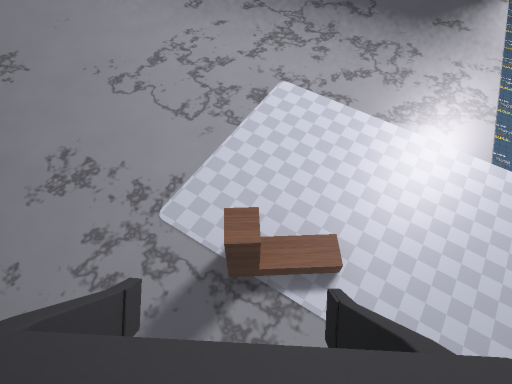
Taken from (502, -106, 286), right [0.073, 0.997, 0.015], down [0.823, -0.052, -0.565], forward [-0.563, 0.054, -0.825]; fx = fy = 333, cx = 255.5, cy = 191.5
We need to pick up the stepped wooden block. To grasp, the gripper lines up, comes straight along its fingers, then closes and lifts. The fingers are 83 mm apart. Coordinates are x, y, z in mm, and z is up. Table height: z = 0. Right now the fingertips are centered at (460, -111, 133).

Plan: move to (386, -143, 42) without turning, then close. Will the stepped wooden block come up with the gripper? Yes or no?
No

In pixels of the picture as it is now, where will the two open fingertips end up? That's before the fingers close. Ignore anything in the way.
(143, 244) and (246, 249)
